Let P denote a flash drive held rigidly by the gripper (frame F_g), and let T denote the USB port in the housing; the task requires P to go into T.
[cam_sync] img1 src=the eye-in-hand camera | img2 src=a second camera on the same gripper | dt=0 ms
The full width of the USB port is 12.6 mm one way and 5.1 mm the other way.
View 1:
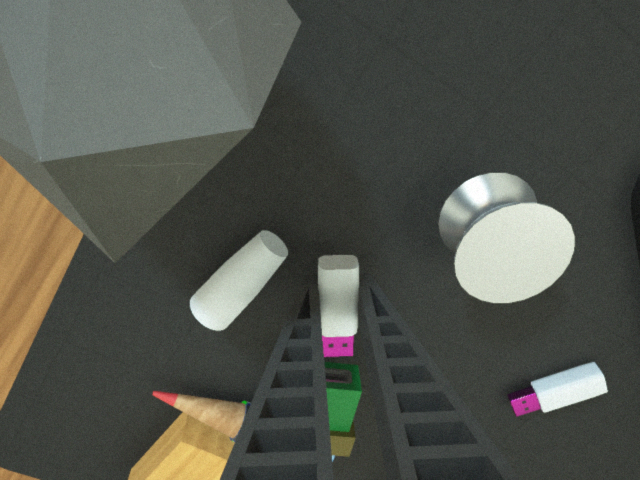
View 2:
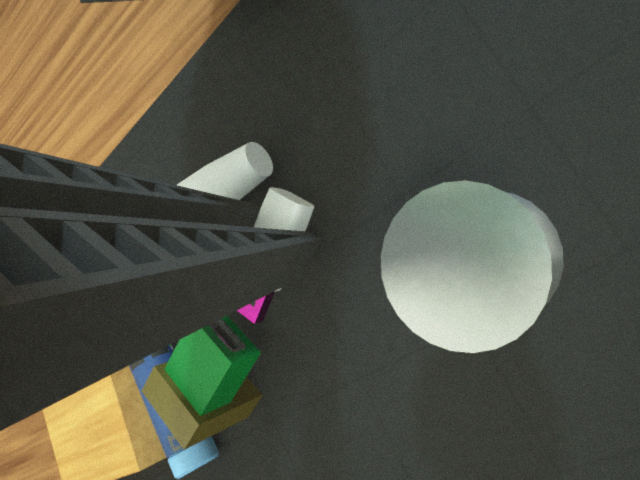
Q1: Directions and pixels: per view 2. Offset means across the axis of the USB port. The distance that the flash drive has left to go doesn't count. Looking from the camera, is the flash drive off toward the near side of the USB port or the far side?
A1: Far side
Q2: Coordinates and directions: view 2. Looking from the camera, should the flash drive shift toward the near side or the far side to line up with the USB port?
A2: Near side
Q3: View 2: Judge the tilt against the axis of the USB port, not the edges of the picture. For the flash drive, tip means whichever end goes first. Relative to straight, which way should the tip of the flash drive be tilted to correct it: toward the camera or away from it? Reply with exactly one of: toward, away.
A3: away
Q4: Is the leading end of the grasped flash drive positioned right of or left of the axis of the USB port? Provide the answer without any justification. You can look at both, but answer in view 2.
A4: right
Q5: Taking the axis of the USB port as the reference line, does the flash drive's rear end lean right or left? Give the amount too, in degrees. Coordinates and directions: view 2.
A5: 7° left
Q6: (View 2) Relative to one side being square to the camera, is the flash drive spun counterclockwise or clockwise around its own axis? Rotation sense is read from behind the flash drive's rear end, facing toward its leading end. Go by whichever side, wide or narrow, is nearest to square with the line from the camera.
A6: clockwise
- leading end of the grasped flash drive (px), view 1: [337, 352]
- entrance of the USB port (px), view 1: [333, 375]
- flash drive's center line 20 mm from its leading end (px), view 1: [337, 311]
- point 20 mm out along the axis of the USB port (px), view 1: [343, 337]
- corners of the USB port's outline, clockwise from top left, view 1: [317, 368], [348, 371], [349, 381], [318, 378]
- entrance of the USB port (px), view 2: [226, 334]
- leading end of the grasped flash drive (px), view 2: [245, 313]
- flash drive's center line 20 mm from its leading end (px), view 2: [267, 258]
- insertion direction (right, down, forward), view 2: [-0.48, 0.80, 0.36]
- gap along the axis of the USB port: 8.5 mm
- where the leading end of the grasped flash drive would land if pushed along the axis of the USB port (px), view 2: [234, 332]
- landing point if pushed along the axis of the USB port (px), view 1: [333, 368]
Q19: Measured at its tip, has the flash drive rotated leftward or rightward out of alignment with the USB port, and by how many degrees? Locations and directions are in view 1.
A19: Rightward, 11°
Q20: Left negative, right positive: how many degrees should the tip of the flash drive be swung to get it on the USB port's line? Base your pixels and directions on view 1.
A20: -11°
